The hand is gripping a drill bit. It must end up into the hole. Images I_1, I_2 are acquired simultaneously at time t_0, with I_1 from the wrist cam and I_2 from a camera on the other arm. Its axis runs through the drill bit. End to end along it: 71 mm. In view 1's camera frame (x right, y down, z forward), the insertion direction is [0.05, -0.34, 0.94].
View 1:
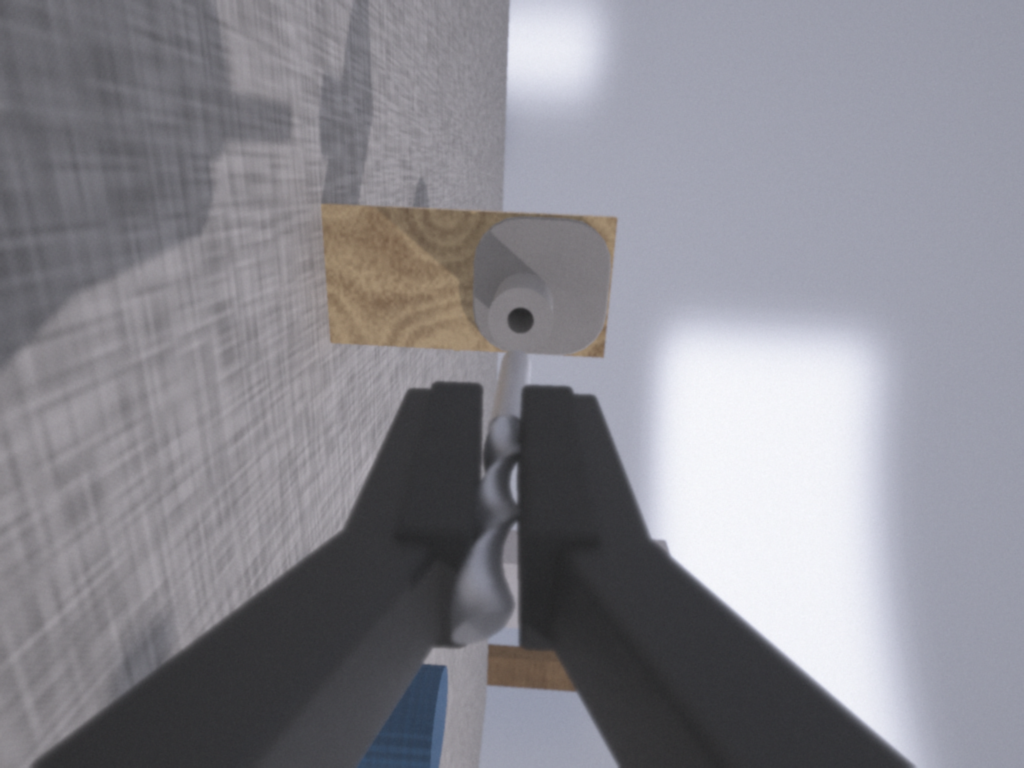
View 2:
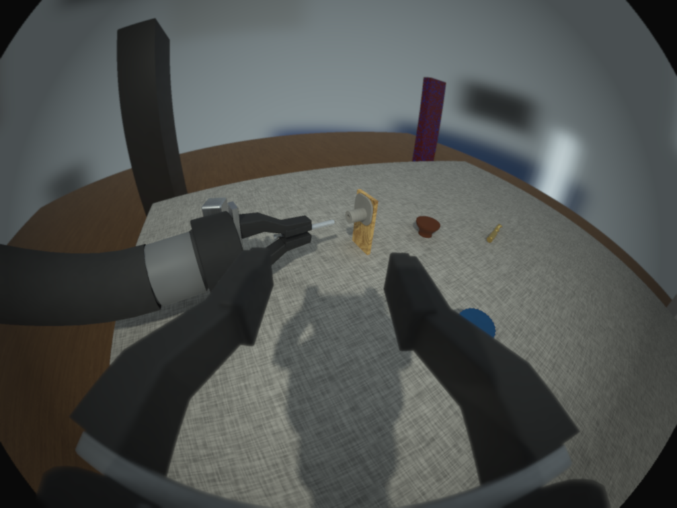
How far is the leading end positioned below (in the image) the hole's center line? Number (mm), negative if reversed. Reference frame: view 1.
3.4

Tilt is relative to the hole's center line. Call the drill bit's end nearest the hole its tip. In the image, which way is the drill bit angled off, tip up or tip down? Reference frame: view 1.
Tip up
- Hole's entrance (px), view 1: (520, 320)
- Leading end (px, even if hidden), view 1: (516, 362)
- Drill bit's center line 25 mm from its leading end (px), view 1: (509, 414)
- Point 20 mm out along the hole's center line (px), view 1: (516, 344)
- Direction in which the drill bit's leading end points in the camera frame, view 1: [0.05, -0.37, 0.93]
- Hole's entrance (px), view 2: (348, 217)
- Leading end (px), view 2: (333, 222)
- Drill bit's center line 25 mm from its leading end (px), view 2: (313, 226)
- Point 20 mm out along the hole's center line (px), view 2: (333, 220)
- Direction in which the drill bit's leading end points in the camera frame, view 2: [0.87, -0.27, 0.41]
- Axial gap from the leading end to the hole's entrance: 21.9 mm
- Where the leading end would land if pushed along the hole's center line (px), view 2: (349, 218)
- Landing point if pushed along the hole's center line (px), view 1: (520, 334)

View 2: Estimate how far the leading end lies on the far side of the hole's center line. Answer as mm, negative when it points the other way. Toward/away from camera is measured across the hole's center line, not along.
-2.9

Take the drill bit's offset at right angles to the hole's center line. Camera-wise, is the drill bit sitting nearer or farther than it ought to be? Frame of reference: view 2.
nearer
